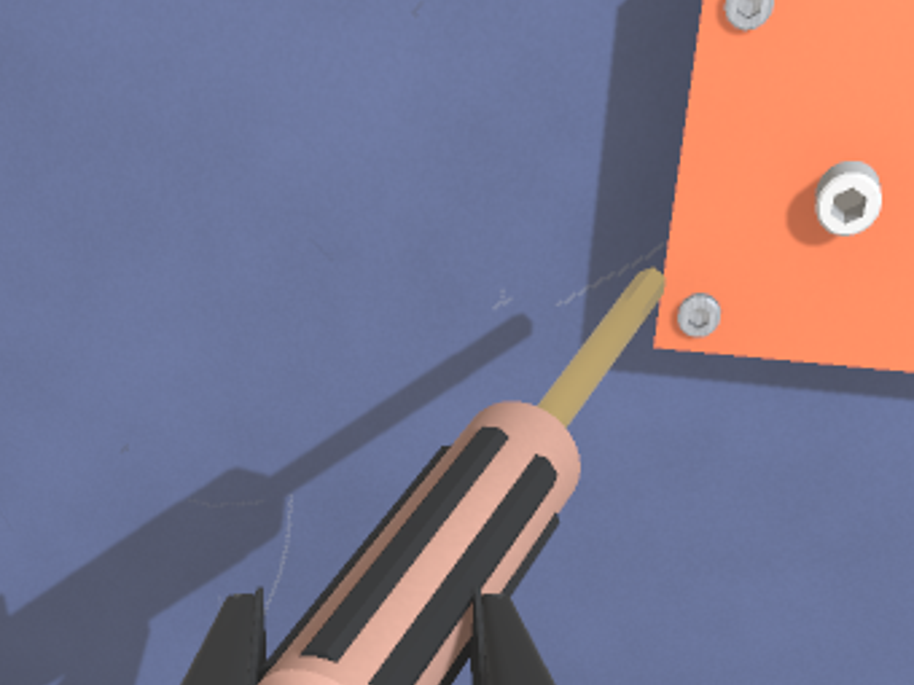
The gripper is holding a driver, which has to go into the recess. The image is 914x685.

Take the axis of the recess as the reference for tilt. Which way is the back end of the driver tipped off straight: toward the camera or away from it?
The back end is tipped away from the camera.

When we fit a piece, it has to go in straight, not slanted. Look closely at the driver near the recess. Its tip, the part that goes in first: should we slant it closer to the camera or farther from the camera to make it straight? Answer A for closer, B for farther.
B

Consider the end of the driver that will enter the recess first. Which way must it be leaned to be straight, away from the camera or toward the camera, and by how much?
Away from the camera, 3°

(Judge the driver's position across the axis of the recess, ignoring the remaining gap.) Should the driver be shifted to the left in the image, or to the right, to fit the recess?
It should be shifted to the right.

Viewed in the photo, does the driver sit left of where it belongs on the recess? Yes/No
Yes

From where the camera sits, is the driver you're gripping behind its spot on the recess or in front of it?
Behind

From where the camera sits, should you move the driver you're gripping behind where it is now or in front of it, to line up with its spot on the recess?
In front

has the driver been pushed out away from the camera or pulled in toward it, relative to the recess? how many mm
pushed out away from the camera, 7 mm

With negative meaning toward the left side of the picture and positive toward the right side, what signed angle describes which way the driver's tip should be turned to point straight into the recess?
-14°

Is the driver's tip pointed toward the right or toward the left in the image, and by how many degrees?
Toward the right, 14°
